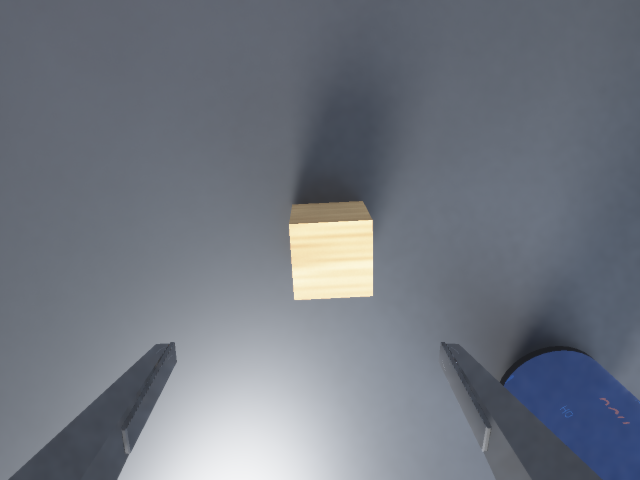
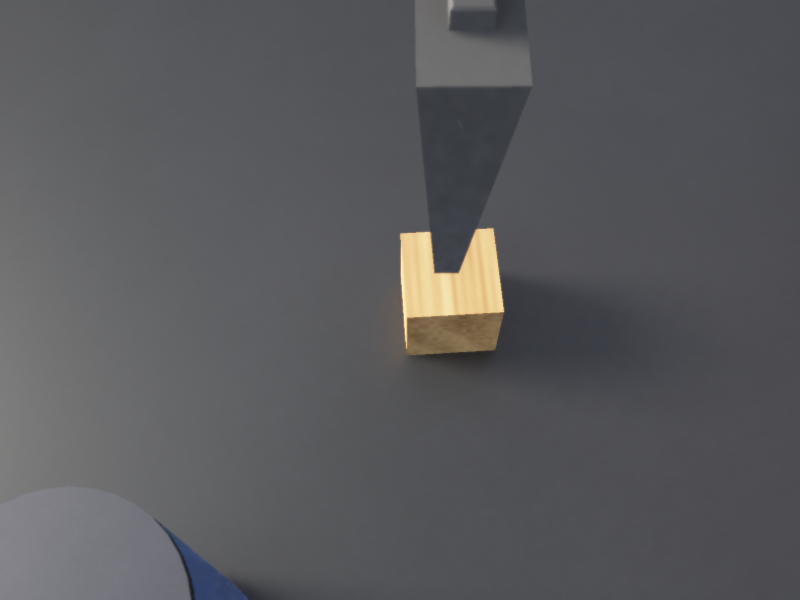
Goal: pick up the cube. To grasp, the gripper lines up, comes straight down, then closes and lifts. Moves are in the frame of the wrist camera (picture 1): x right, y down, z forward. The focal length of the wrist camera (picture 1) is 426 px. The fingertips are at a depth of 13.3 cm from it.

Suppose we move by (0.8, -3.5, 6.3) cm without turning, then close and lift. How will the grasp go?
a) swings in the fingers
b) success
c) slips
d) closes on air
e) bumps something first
b

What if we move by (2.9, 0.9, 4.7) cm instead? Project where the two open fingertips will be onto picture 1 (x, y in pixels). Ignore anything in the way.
(283, 345) and (477, 344)

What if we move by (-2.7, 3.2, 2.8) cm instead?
(129, 417) and (347, 416)
